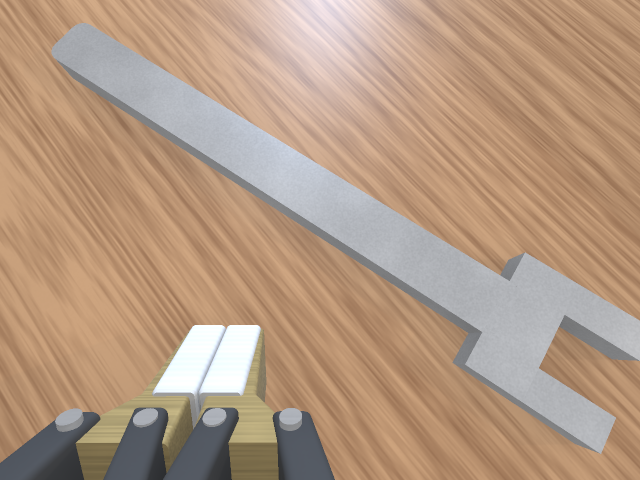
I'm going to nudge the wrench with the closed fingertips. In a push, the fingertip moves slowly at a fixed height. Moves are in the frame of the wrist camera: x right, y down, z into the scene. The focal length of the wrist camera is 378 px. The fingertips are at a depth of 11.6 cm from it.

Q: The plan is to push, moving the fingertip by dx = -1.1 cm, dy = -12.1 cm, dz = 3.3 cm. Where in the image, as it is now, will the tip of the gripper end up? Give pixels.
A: (220, 23)

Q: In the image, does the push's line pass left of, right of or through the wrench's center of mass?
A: Left of it

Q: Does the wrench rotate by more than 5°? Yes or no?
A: Yes
